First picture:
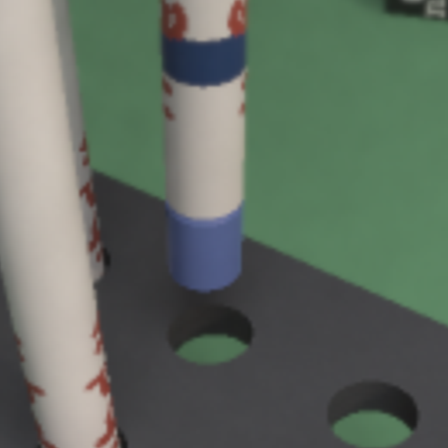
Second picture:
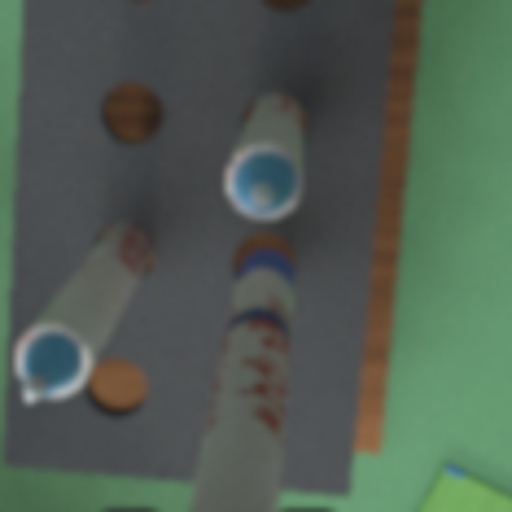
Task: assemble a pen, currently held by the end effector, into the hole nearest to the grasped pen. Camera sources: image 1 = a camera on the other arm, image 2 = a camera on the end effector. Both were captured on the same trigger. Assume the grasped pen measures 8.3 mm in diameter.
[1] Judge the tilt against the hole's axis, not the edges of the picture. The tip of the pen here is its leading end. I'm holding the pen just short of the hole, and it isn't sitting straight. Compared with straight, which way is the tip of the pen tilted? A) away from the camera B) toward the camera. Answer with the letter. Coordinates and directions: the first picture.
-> A
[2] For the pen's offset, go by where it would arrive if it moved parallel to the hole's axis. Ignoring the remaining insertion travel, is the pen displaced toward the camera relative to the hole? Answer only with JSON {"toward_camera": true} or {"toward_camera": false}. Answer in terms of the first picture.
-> {"toward_camera": false}
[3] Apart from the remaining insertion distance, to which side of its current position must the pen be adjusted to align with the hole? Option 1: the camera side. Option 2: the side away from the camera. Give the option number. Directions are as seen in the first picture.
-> 1
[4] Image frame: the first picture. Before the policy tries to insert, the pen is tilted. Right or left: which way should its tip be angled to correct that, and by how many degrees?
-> Right, 3 degrees
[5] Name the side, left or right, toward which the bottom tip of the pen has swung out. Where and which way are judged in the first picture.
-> left
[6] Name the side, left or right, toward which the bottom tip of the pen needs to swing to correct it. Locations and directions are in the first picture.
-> right
